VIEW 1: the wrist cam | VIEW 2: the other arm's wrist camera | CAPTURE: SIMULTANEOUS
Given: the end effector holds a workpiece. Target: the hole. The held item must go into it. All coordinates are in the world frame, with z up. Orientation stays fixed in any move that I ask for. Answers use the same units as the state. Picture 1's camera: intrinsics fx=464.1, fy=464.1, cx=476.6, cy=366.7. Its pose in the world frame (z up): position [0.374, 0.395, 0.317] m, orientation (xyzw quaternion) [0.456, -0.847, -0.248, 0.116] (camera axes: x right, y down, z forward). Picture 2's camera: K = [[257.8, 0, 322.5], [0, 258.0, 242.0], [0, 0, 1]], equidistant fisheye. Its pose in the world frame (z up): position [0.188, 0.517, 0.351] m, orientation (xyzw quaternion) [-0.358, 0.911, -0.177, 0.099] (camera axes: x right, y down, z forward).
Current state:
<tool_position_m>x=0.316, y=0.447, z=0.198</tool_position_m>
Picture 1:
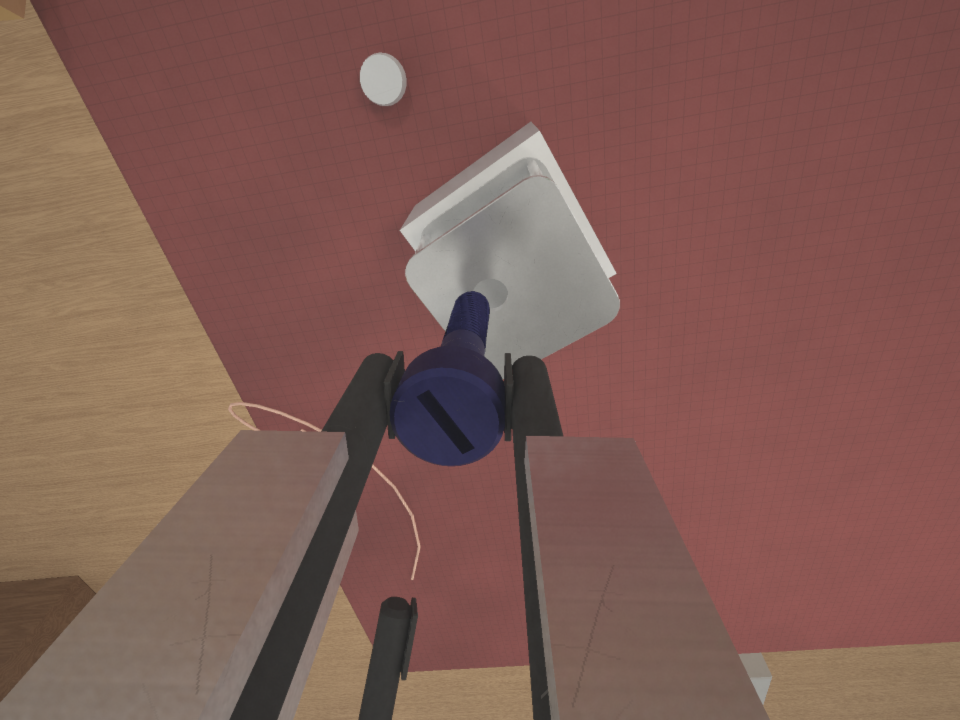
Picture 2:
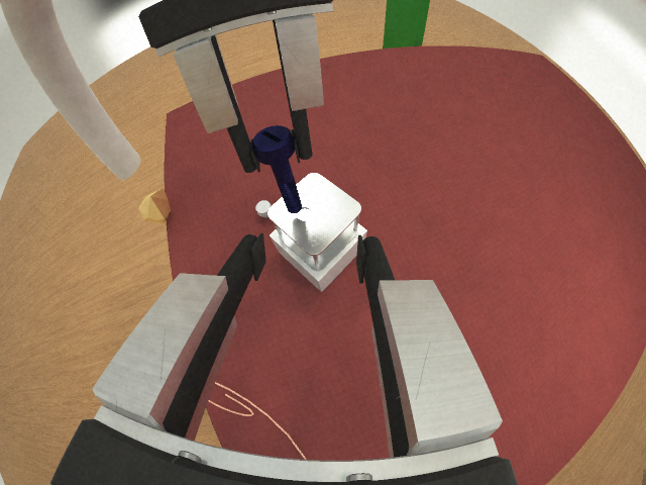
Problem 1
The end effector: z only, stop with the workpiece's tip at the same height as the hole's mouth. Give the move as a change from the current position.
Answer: x=0.000, y=0.000, z=-0.015
